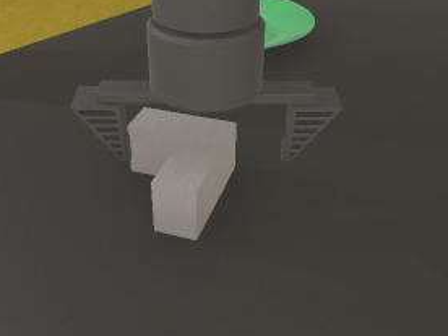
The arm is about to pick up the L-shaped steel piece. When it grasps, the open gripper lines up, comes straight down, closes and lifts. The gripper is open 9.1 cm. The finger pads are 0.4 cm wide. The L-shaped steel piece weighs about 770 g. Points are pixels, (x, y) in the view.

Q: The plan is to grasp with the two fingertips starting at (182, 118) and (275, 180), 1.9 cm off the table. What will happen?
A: It slips out as the fingers close.
